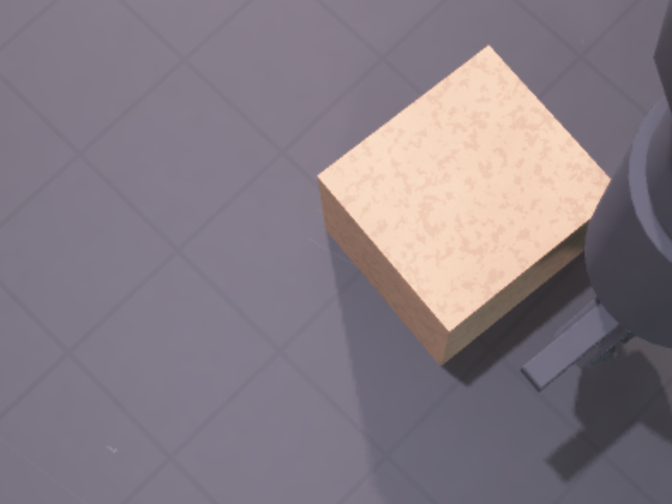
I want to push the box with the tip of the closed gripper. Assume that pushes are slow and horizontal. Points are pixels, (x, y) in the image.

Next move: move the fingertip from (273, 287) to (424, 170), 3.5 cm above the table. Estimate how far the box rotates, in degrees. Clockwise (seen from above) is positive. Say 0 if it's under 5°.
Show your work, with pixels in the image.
In the image, it goes mostly right.
The center of mass is at (463, 212). Projected to the push's height, it's at (464, 206).
The push's line passes above the center of mass.
Pushing right, above the center of mass, turns it clockwise.
Answer: 37
